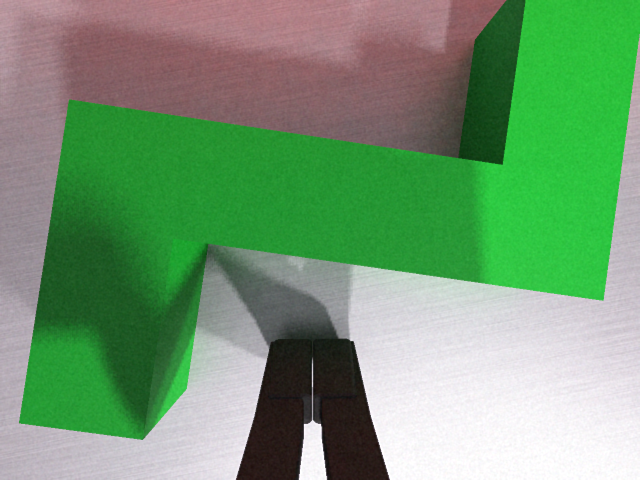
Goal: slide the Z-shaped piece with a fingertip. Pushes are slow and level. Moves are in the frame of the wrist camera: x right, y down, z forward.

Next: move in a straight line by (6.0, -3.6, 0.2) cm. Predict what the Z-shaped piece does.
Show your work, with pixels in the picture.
The push goes from (312, 353) to (510, 232).
In the picture, it goes mostly right.
The center of mass is at (335, 207).
The push's line passes below the center of mass.
Pushing right, below the center of mass, turns it counterclockwise.
Answer: It slides, and turns counterclockwise by about 10° (seen from above).

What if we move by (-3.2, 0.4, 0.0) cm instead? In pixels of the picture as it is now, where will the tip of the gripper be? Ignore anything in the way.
(205, 367)
